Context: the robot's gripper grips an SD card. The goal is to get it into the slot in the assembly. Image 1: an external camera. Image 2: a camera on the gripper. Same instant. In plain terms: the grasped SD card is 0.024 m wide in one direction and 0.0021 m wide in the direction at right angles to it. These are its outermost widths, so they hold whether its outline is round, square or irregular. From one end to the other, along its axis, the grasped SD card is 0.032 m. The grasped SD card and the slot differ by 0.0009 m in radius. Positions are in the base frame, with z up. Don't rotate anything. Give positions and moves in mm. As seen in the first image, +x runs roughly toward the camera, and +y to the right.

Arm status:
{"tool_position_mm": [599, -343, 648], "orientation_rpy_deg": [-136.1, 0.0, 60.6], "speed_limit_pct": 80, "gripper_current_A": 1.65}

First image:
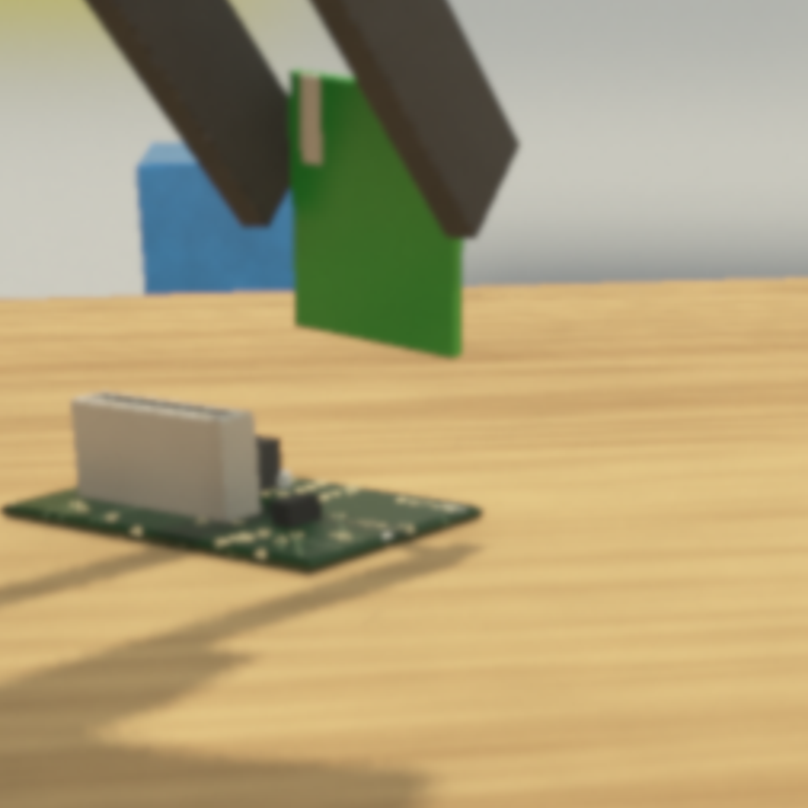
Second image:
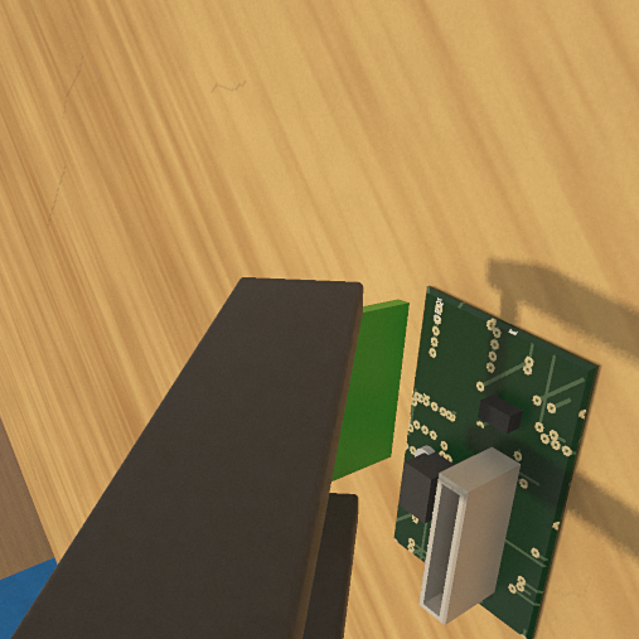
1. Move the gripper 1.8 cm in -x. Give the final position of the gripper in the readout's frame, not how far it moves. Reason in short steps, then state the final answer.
Now at [599, -343, 648]
Move by [-18, 0, 0]
x: 599 - 18 = 581
y: -343 + 0 = -343
z: 648 + 0 = 648
So: [581, -343, 648]
